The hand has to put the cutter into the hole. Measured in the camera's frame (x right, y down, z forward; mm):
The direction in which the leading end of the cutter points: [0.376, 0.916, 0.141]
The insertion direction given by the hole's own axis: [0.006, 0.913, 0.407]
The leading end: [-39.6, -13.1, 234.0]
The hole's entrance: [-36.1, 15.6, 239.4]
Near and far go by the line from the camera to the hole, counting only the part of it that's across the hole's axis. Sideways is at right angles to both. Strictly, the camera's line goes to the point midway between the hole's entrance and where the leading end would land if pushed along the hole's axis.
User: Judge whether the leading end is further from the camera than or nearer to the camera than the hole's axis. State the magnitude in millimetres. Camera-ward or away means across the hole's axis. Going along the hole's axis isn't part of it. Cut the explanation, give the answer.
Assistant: Further, 7 mm

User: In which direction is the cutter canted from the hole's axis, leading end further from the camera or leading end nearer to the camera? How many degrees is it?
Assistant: Nearer, 19 deg

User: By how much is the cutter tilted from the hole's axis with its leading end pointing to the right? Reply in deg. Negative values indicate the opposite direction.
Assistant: 19

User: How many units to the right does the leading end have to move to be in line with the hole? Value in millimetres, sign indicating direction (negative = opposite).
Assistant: 2
